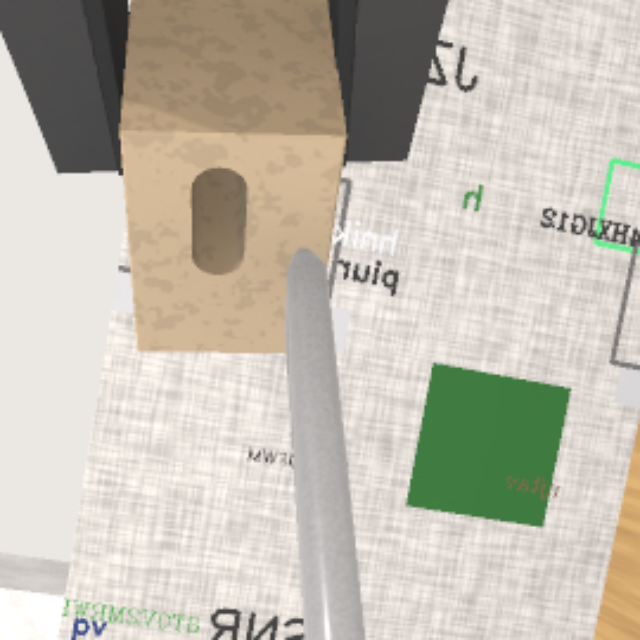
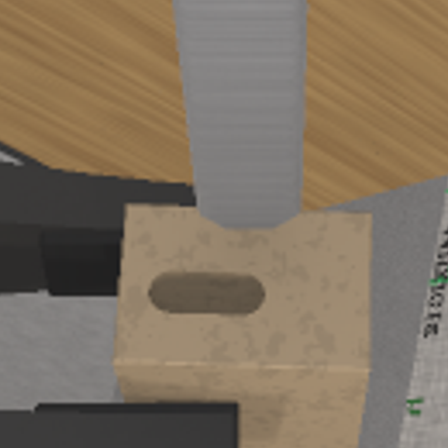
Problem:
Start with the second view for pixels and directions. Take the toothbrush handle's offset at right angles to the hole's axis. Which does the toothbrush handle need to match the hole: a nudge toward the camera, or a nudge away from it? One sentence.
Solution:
It needs a nudge toward the camera.

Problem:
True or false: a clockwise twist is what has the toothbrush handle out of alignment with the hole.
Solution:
False

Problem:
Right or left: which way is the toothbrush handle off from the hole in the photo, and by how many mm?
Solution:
Right, 5.9 mm

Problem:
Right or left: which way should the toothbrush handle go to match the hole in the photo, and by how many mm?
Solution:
Left, 5.9 mm

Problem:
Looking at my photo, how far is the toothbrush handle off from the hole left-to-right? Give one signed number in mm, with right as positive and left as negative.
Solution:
+5.9 mm
